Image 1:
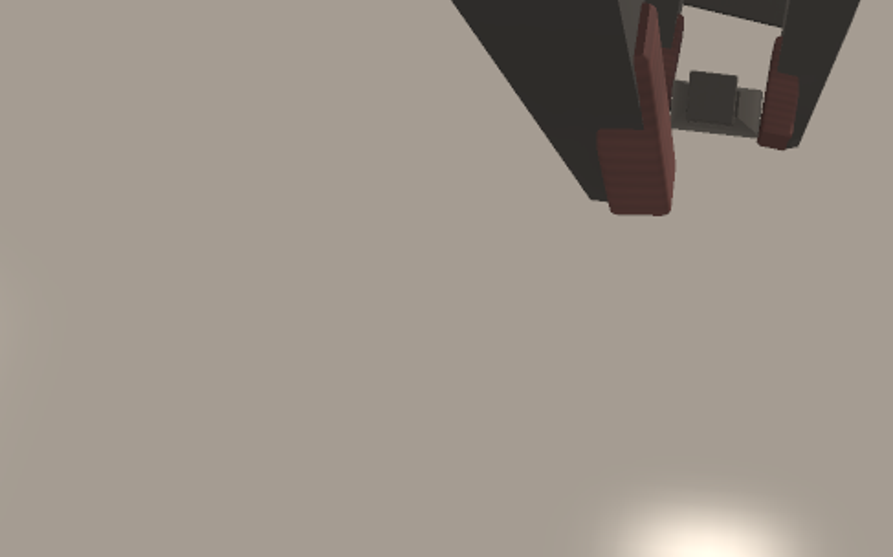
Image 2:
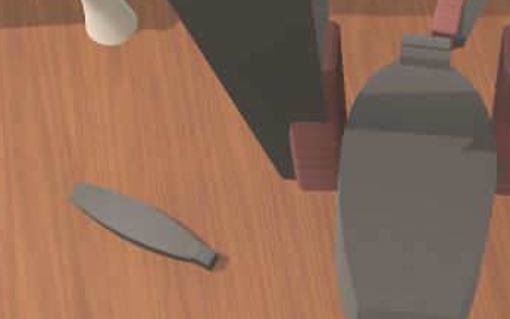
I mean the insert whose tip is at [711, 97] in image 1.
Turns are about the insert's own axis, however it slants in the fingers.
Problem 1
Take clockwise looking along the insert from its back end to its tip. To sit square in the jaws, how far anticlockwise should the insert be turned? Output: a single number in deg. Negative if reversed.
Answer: 5.0
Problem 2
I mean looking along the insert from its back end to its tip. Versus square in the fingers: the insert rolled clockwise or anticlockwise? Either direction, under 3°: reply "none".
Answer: Clockwise
